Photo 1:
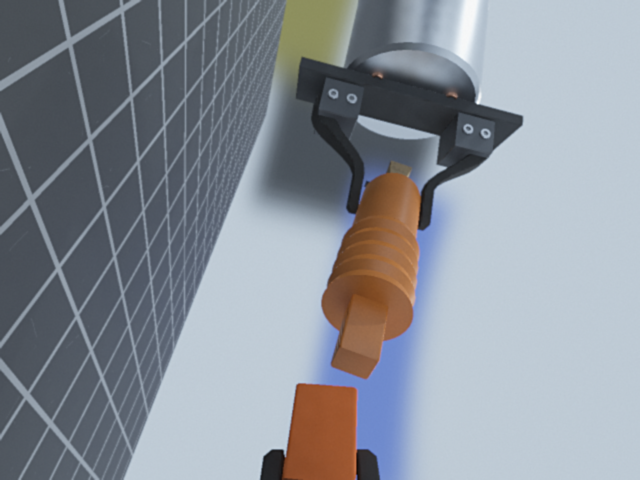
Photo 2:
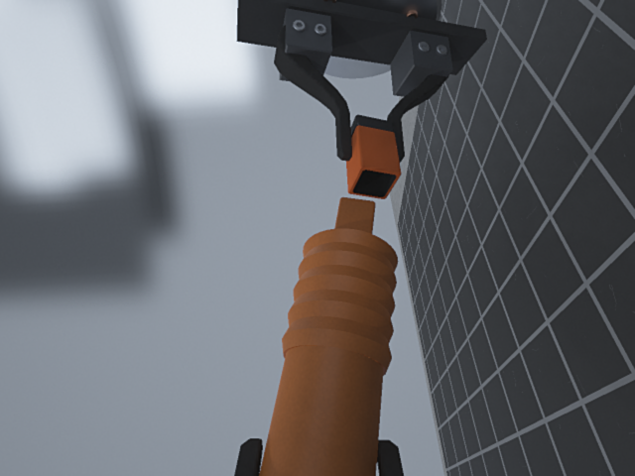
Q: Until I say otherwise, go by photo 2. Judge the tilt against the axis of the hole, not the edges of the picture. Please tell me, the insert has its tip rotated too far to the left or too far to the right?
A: Too far to the right.
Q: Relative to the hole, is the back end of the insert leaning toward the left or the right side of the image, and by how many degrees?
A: Toward the left side, 10 degrees
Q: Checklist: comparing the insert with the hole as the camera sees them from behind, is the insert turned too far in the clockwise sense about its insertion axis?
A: No
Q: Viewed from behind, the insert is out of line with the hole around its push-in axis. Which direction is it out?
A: Counterclockwise
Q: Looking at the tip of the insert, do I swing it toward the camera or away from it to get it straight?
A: Toward
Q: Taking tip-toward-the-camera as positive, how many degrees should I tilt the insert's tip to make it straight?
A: 2 degrees
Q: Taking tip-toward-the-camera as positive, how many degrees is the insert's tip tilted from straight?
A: -2 degrees
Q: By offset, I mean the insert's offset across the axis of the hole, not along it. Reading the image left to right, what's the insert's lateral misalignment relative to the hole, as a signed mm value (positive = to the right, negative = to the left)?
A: -6.7 mm
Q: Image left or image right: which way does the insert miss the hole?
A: Image left
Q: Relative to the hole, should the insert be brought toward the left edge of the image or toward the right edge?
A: It should be brought toward the right edge.
